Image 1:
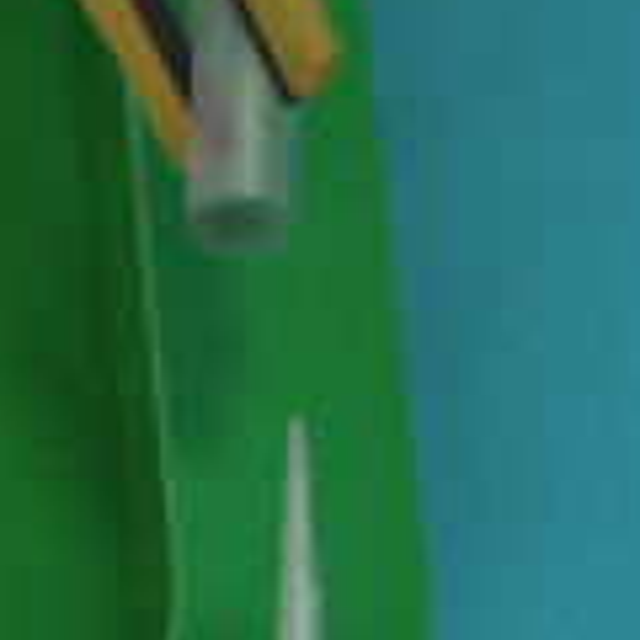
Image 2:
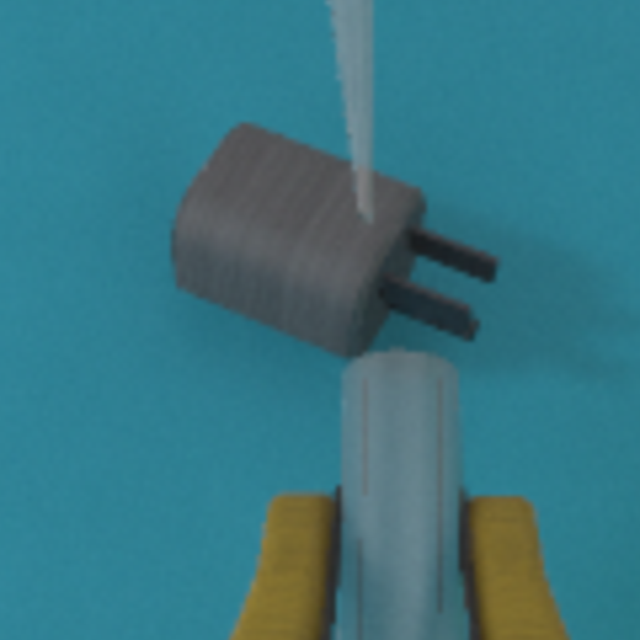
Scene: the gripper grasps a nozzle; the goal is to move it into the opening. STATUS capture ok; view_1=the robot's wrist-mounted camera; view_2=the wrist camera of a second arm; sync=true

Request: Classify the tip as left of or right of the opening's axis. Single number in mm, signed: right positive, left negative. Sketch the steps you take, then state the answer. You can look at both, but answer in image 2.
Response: Tip at (366, 217), opening at (401, 377)
Gap along the axis ≈ 26.6 mm
Pushed straight in, it lands at (363, 400)
Its miss has a component of 37.6 px left
Scale that way ≈ 8.25 px/mm
Offset = 37.6 / 8.25 = 4.6 mm
Final answer: -4.6
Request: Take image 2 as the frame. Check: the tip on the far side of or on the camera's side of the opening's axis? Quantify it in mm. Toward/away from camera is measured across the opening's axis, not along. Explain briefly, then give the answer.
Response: Image 2: tip at (366, 217), opening at (401, 377)
Image 1: tip at (297, 422), opening at (240, 226)
Let g be the gap along the axis, d the offset away from image 2's camera, and s the offset to the right in image 2
s ≈ -4.6 mm
In image 2 it looks 20.9 mm out along the axis: 0.89 g - 0.45 d - 0.01 s = 20.9
In image 1 it looks 7.8 mm across the axis (right is positive): 0.77 d - 0.64 s = 7.8
Solving: g = 26.6 mm, d = 6.3 mm
Final answer: 6.3 mm to the far side
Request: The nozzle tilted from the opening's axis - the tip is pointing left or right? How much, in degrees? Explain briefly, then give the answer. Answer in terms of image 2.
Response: Tip at (366, 217)
30 mm back along its center line: (353, 34)
If it were straight, that would be at (369, 37)
The difference has a component of 15.5 px left
At about 7.13 px/mm, that's 15.5 / 7.13 = 2.2 mm
Its back end leans asin(2.2 / 30) = 4° that way, so its tip points right
Final answer: 4 deg right
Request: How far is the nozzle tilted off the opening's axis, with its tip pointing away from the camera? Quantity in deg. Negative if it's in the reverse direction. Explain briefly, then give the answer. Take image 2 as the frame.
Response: Tip at (366, 217)
30 mm back along its center line: (353, 34)
If it were straight, that would be at (369, 37)
The difference has a component of 3.5 px towards the camera
At about 4.48 px/mm, that's 3.5 / 4.48 = 0.8 mm
Its back end leans asin(0.8 / 30) = 2° that way, so its tip points away from the camera
Final answer: 2
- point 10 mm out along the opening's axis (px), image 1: (238, 298)
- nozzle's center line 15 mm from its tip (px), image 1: (298, 530)
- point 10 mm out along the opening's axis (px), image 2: (401, 304)
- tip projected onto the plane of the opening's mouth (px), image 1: (300, 229)
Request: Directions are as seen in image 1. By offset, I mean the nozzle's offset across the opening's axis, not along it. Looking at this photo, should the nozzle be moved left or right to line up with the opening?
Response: It should be moved left.
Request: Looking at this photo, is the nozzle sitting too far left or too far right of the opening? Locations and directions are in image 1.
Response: It's sitting too far right.
